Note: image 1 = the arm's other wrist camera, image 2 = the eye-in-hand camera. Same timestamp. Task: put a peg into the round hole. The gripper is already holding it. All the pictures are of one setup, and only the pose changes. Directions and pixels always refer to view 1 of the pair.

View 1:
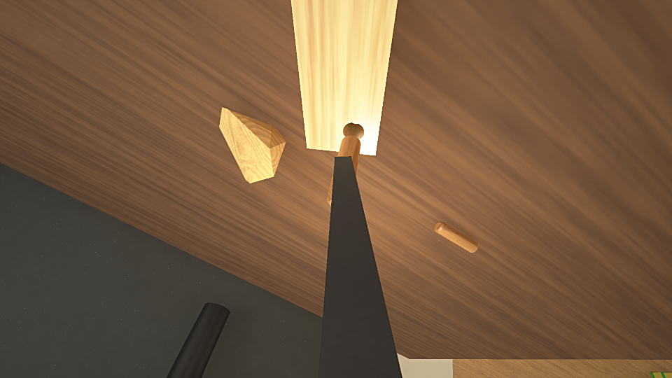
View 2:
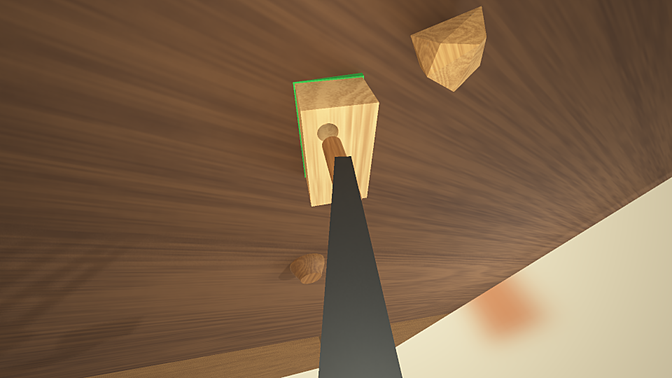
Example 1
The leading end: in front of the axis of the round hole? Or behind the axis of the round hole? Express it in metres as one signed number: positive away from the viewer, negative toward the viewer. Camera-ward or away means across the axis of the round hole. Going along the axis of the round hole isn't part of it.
0.000

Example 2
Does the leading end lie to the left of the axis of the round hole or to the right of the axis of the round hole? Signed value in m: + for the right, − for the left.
0.000

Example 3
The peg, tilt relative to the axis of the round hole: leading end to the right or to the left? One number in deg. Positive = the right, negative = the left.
0

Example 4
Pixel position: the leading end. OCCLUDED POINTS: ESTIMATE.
(351, 142)

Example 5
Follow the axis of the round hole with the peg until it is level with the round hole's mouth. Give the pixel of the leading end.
(353, 131)

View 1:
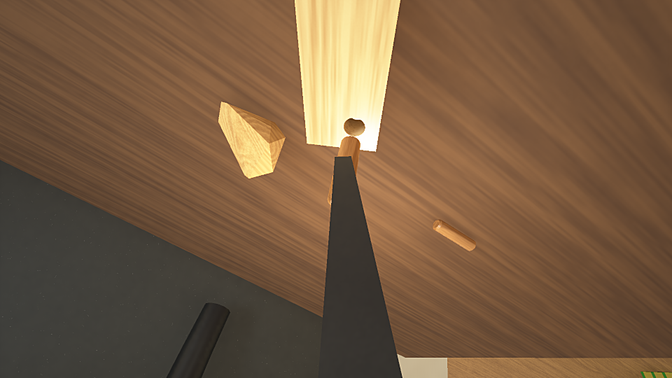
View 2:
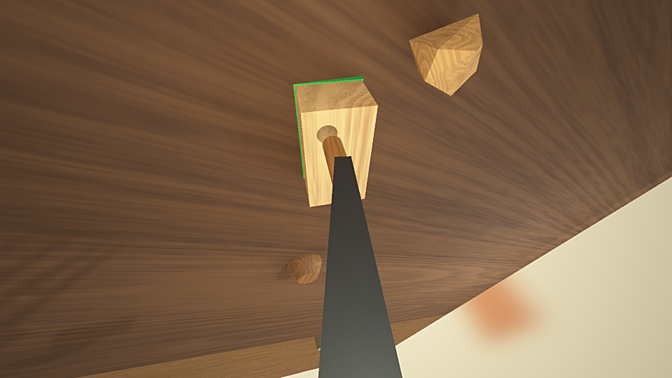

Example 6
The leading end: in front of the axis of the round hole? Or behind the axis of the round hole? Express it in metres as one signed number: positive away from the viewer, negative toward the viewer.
+0.002

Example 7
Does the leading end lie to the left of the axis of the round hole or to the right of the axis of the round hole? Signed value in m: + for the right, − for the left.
0.000

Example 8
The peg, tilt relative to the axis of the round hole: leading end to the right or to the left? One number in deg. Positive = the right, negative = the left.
0

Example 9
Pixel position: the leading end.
(351, 142)

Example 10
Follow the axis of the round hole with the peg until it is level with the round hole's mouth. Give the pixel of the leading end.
(353, 130)

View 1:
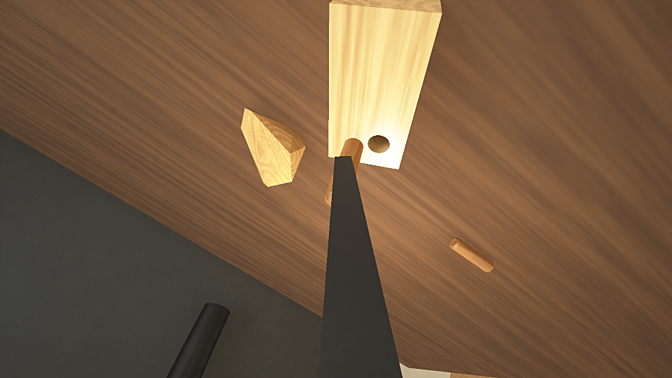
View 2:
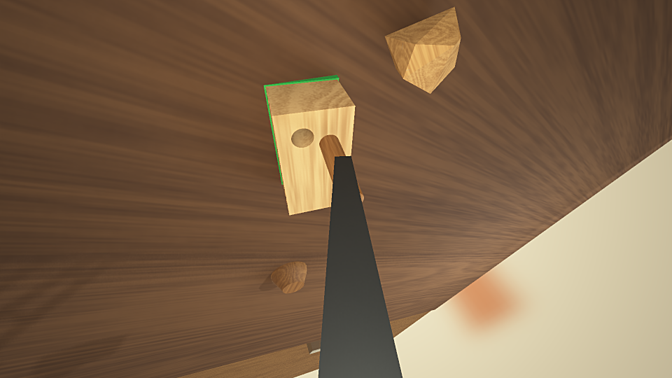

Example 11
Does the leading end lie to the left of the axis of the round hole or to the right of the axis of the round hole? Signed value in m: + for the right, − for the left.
-0.012

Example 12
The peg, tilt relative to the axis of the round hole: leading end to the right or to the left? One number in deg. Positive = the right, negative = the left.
0

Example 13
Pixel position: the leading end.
(354, 144)

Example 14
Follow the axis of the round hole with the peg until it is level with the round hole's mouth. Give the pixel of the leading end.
(355, 139)
